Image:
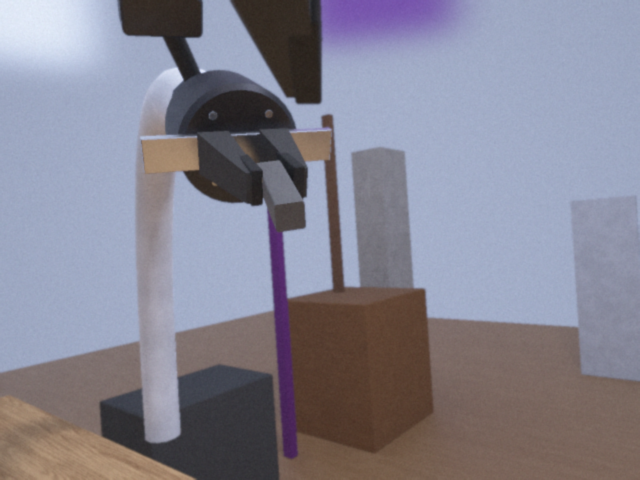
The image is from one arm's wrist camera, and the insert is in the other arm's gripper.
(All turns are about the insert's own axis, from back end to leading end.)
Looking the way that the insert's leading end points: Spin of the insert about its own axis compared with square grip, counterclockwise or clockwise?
clockwise
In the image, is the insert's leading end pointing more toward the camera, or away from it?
toward
